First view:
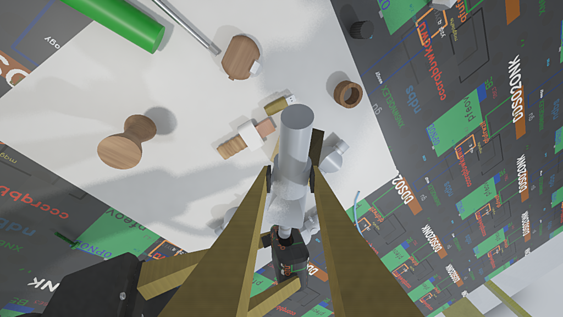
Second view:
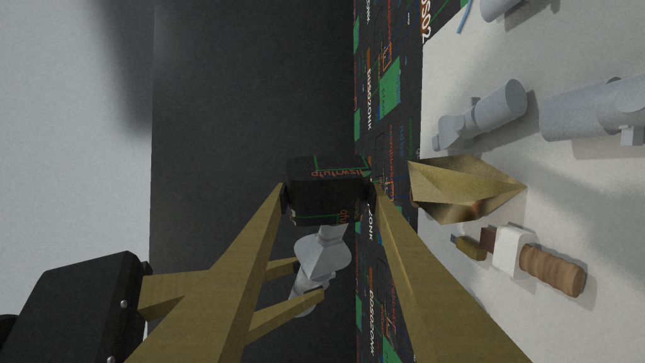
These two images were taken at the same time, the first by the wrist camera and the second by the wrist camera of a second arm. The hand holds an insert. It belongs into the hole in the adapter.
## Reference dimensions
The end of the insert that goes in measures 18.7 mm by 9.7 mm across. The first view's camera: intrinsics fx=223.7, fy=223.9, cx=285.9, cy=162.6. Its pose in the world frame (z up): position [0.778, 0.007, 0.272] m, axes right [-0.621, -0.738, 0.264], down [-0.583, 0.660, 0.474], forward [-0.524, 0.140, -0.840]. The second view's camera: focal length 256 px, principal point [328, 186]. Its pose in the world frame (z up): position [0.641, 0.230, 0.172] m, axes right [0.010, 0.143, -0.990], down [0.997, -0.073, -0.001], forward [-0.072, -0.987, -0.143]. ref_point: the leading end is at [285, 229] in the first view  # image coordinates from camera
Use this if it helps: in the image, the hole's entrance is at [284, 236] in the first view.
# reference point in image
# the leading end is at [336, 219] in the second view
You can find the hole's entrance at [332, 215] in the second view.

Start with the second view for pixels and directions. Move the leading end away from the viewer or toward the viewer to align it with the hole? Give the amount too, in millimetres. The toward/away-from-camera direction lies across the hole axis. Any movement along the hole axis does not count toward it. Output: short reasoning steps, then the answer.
The second view: leading end at [336, 219], hole at [332, 215]
The first view: leading end at [285, 229], hole at [284, 236]
Let g be the gap along the axis, d the offset away from the second view's camera, and s the offset to the right in the second view
s ≈ 2.7 mm
In the second view it looks 2.8 mm out along the axis: 0.73 g - 0.68 d + 0.01 s = 2.8
In the first view it looks 6.0 mm out along the axis: 0.72 g + 0.28 d + 0.63 s = 6.0
Solving: g = 5.3 mm, d = 1.6 mm
Final answer: toward, 1.6 mm
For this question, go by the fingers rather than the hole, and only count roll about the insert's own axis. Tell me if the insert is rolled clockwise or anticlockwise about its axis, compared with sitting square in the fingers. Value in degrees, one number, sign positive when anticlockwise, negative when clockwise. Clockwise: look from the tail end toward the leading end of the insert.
-9
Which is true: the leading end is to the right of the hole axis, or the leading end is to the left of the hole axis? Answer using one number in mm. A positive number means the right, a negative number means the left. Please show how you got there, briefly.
Leading end at [336, 219], hole at [332, 215]
Gap along the axis ≈ 5.3 mm
Pushed straight in, it lands at [337, 213]
Its miss has a component of 4.4 px to the right
Scale that way ≈ 1.62 px/mm
Offset = 4.4 / 1.62 = 2.7 mm
Final answer: 2.7
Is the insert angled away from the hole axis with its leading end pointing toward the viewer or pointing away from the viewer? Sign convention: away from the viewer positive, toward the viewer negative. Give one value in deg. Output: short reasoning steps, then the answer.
Leading end at [336, 219]
50 mm back along its center line: [316, 267]
If it were straight, that would be at [333, 268]
The difference has a component of 2.1 px toward the viewer
At about 1.14 px/mm, that's 2.1 / 1.14 = 1.8 mm
Its tail end leans asin(1.8 / 50) = 2° that way, so its leading end points away from the viewer
Final answer: 2
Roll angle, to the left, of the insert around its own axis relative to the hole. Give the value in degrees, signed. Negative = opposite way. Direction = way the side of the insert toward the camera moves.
-23
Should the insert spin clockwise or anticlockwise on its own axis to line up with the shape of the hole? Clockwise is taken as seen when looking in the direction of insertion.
anticlockwise
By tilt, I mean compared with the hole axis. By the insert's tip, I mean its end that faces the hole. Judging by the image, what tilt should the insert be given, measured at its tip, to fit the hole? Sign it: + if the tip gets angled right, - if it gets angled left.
-15°
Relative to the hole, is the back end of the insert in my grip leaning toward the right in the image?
No
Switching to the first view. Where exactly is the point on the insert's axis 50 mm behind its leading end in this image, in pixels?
[289, 186]
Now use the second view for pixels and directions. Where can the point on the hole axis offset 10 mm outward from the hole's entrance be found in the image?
[332, 226]
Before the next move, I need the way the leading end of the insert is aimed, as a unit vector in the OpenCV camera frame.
[0.28, -0.78, -0.55]
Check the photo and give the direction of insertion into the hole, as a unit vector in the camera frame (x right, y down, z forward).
[0.02, -0.80, -0.59]
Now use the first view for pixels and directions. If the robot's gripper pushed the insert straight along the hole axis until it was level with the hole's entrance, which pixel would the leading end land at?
[285, 233]
